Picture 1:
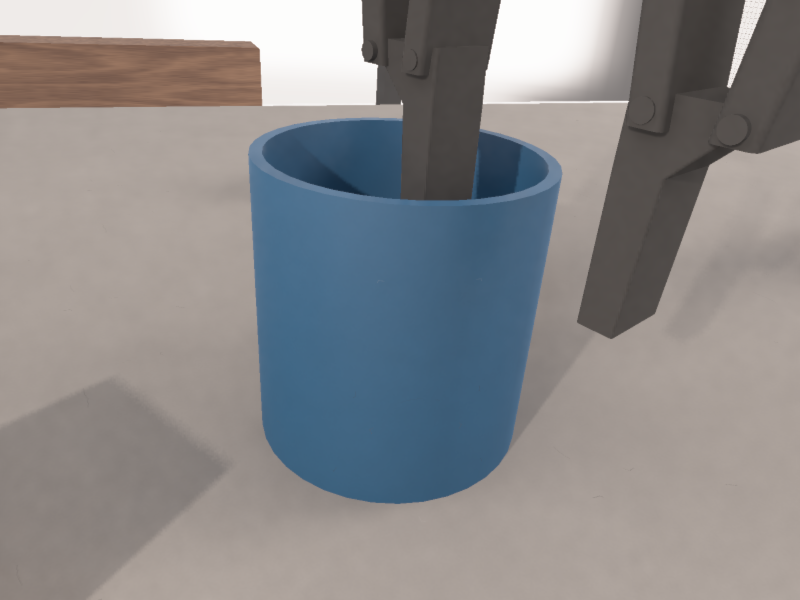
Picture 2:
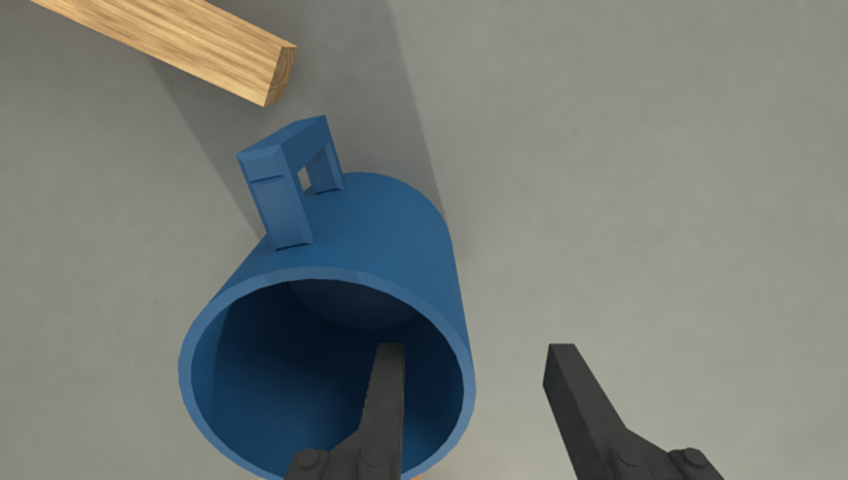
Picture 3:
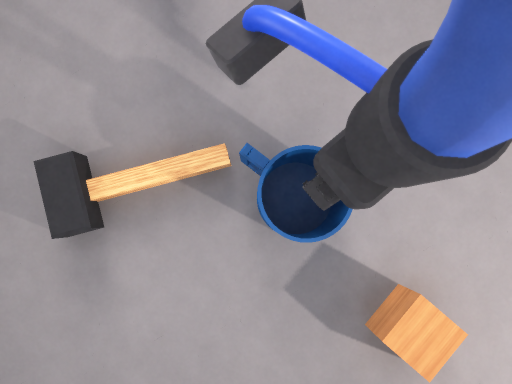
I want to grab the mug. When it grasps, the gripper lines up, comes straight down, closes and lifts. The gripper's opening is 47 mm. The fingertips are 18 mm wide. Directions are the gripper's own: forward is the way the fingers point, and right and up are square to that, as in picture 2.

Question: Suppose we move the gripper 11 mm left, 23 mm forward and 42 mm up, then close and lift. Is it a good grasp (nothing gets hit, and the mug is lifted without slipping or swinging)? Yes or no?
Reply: No

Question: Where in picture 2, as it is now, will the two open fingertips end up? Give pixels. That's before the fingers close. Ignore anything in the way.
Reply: (373, 221) and (511, 222)

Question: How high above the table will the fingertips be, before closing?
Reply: 49 mm
